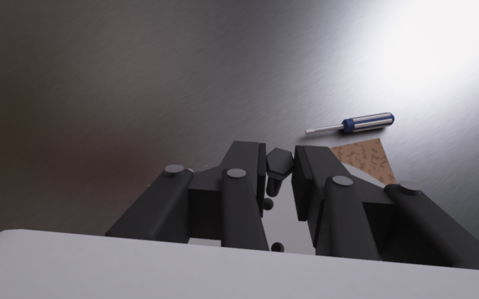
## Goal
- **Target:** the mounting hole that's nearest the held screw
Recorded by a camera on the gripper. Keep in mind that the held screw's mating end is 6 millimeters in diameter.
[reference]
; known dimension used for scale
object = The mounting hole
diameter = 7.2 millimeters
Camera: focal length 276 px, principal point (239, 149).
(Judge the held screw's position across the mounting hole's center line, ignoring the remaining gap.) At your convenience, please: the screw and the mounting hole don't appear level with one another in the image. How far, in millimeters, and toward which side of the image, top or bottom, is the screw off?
Toward the top, 1 mm
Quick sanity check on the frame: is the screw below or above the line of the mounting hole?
Above
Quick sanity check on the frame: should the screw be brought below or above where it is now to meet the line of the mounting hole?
Below
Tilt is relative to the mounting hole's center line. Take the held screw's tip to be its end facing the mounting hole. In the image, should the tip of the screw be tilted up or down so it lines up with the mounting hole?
up
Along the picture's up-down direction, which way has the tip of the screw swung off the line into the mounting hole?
Downward
